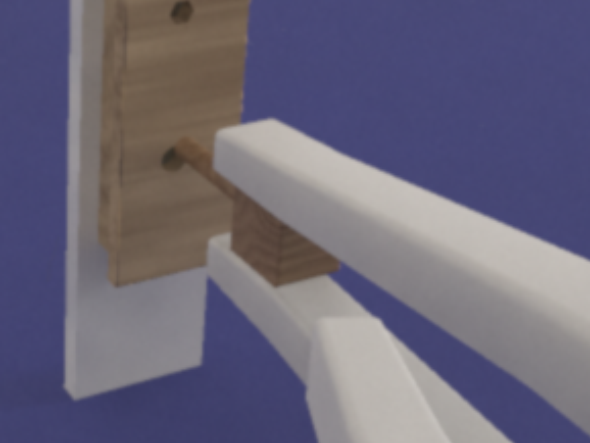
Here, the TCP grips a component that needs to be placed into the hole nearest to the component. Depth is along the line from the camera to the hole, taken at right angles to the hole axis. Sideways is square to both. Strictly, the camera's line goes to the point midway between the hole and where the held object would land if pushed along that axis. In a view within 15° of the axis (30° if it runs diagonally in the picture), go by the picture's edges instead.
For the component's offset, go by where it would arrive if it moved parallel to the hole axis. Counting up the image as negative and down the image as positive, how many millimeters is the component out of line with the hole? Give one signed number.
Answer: -3 mm
